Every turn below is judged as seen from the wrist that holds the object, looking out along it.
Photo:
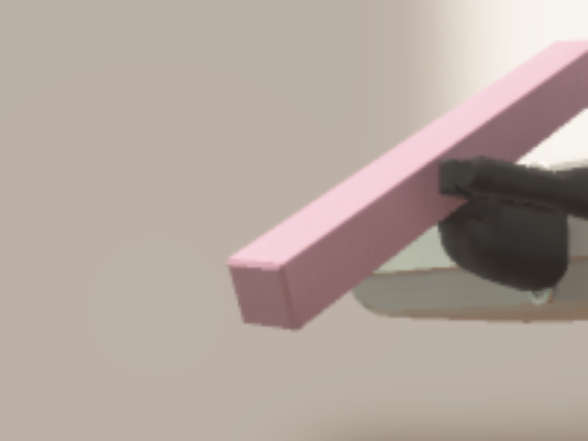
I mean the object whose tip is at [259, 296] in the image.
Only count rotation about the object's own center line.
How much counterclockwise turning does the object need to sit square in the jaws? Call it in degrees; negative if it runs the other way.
-8
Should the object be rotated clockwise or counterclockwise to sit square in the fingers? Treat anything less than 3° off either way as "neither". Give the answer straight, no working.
clockwise
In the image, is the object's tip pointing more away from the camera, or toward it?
toward
